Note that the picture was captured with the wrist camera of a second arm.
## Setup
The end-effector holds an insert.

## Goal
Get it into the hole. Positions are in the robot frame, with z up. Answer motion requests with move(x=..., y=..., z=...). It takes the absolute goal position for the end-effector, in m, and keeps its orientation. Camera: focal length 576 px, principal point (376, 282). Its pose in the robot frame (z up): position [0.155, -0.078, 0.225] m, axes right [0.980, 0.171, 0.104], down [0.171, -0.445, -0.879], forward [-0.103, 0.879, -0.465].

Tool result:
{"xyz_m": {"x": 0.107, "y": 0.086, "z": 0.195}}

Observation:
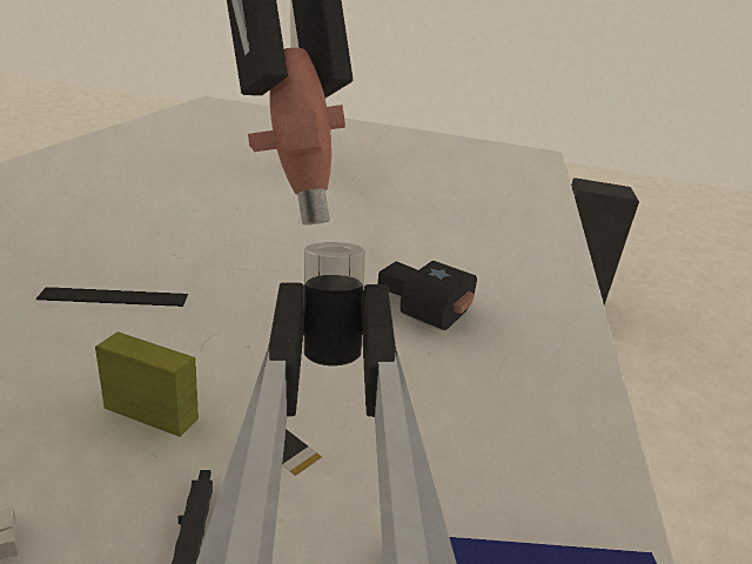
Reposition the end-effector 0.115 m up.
move(x=0.107, y=0.086, z=0.310)
